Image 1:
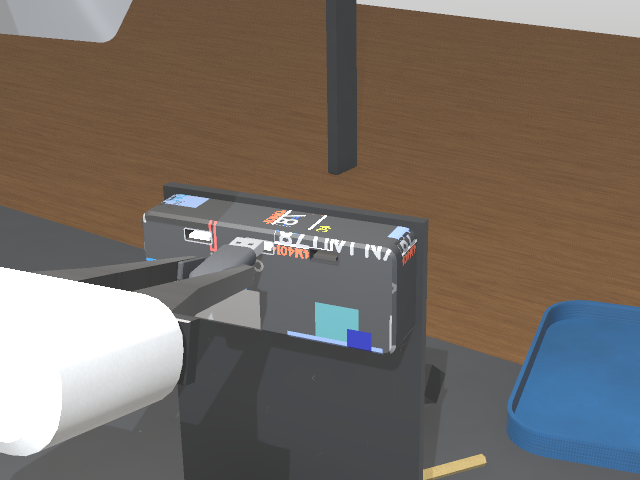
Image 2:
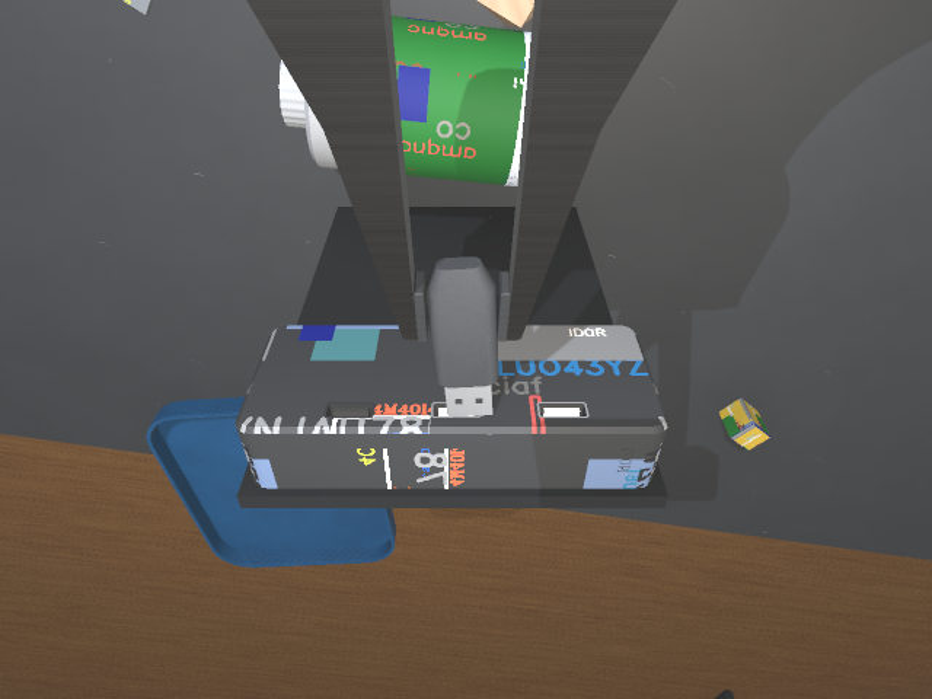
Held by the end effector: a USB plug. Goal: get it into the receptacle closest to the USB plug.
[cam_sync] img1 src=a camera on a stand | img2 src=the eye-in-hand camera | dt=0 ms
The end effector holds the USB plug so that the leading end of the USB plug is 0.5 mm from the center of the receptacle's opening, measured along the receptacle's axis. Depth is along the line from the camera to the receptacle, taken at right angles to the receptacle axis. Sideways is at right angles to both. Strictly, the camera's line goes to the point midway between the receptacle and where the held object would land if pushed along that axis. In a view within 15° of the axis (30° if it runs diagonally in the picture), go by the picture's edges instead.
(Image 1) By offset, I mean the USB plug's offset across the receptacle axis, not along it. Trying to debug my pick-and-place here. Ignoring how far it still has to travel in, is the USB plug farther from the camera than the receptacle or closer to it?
Farther
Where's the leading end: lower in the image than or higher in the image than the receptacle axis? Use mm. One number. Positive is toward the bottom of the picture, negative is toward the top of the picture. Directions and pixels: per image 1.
-3
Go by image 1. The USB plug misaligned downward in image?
No
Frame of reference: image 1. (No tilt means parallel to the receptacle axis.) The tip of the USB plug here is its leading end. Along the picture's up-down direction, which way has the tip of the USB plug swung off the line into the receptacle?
Upward
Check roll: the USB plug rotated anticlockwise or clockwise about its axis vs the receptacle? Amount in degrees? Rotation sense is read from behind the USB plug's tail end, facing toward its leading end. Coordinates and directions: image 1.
0 deg
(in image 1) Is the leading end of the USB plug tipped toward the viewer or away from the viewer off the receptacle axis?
away
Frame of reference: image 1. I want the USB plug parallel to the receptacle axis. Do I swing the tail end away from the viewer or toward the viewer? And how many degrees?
3 deg away
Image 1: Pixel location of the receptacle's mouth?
(259, 246)
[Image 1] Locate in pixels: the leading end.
(250, 243)
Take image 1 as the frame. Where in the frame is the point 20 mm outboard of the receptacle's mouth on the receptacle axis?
(236, 264)
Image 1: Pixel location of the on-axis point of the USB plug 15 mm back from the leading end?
(235, 257)
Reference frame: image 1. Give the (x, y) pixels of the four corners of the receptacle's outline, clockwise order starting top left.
(245, 238), (272, 242), (273, 254), (246, 249)
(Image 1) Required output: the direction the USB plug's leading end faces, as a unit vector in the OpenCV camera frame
[0.35, -0.36, 0.86]
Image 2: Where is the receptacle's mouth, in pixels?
(456, 409)
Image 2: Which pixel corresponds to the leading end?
(470, 410)
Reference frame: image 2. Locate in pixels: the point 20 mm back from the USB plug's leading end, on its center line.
(465, 353)
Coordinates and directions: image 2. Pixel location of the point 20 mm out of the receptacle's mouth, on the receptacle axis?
(455, 352)
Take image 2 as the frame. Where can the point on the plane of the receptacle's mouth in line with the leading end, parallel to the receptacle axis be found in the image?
(470, 412)
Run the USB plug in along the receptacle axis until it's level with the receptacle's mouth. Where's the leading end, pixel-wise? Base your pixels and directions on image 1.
(251, 243)
